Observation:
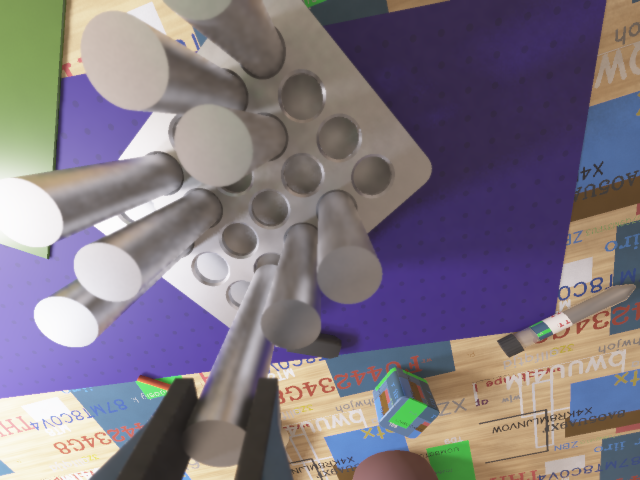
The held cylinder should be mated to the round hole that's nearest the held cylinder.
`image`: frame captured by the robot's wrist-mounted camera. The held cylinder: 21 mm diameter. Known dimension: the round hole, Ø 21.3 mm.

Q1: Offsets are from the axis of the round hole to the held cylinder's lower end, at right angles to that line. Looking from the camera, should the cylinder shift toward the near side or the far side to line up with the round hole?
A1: Near side
